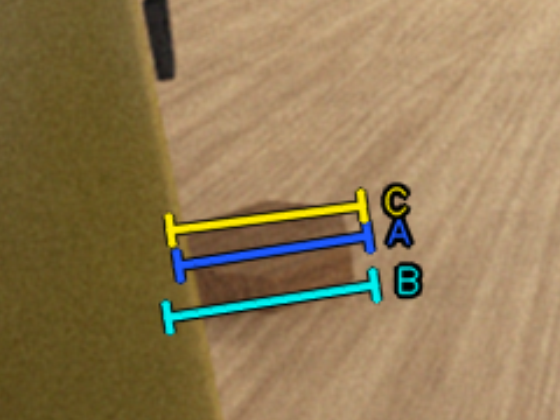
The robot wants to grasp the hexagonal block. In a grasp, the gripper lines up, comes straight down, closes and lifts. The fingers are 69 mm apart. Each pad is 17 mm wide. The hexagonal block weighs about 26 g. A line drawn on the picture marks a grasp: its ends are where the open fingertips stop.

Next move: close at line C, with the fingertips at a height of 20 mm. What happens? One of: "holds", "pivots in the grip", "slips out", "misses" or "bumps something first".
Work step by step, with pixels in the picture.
Open fingertips: (170, 230) and (362, 205)
Way in: clear.
Between the pads: nothing. They close 5 mm short of it.
Answer: misses
